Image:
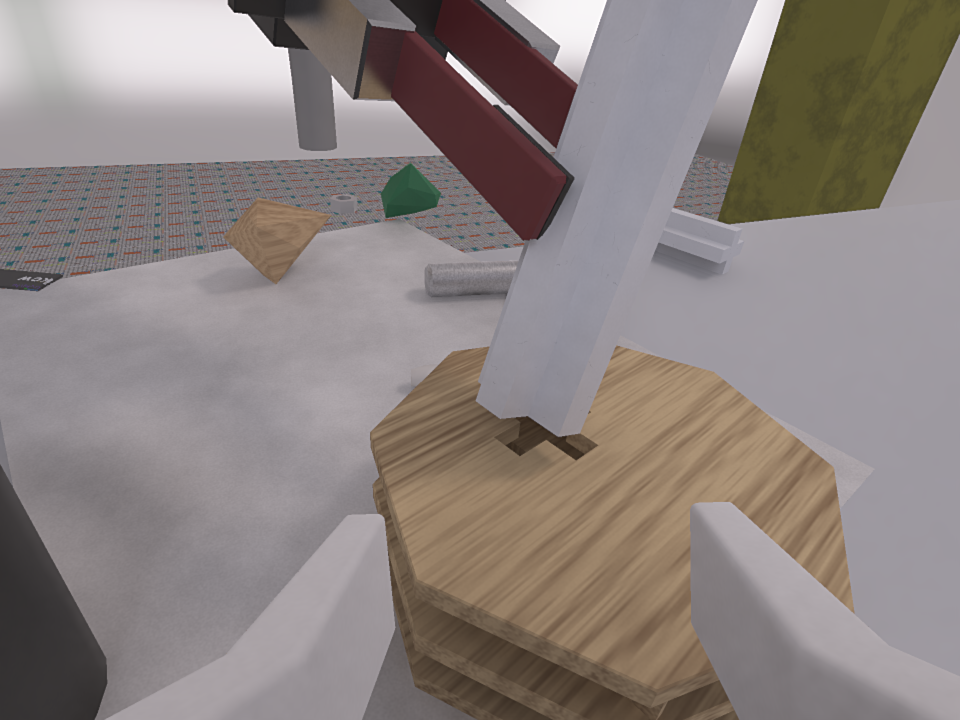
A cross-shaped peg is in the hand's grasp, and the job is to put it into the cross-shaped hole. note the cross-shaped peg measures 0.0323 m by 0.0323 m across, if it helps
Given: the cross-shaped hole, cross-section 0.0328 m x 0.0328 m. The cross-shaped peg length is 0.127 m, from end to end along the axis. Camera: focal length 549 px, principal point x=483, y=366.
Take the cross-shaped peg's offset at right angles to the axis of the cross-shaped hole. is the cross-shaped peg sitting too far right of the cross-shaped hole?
no
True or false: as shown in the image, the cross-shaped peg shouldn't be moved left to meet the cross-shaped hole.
True
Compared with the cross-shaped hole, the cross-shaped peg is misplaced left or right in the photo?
Left
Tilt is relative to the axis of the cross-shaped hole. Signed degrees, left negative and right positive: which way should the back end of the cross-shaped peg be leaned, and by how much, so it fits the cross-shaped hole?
-11.2°
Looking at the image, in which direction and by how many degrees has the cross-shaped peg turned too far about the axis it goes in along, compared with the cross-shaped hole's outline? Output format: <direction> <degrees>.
clockwise 2.8
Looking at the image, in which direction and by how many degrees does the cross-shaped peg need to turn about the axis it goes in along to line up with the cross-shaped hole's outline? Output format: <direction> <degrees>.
counterclockwise 2.8
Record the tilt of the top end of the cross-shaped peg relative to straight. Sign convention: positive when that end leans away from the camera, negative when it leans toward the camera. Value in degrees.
16.7°
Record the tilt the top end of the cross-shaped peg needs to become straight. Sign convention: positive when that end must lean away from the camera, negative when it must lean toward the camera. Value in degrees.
-16.7°
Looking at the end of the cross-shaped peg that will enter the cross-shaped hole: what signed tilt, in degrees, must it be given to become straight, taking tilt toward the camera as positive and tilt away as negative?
-16.7°
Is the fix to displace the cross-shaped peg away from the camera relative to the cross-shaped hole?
Yes
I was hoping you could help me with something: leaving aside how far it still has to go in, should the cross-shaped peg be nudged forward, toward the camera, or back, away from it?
back
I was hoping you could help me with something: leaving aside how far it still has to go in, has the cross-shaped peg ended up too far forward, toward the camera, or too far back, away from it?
forward
